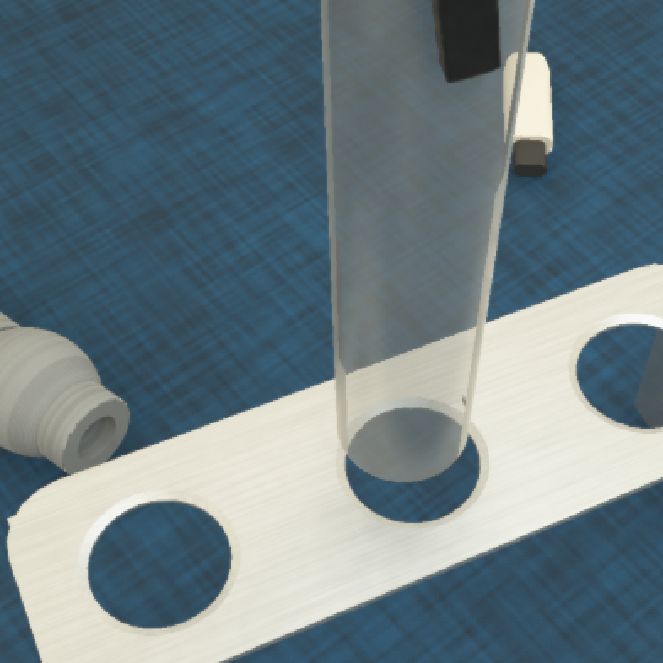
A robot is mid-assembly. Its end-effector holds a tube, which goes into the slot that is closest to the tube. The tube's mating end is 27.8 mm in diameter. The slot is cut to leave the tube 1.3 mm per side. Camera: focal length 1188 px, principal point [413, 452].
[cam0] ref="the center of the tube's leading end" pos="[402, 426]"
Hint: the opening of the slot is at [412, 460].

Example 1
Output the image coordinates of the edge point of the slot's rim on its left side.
[344, 459]

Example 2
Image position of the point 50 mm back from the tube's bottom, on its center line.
[411, 280]

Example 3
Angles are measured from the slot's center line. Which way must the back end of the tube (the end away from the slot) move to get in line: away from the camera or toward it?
Away from the camera

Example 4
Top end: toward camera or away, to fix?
away

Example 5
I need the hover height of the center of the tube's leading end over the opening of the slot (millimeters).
17 mm

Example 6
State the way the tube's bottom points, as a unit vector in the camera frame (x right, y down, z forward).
[-0.04, 0.49, 0.87]

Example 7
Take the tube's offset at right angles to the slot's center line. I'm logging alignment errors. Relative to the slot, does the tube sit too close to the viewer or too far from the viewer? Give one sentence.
It sits too close to the viewer.

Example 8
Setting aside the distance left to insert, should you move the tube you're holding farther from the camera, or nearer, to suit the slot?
Farther

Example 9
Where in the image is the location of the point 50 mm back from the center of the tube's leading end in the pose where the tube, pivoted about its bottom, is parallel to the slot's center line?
[405, 271]

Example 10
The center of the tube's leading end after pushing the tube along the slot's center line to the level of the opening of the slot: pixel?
[402, 467]

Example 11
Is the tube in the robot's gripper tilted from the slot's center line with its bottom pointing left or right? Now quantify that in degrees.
Left, 1°

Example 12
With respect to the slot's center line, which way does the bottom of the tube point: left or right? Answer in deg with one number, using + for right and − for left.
-1
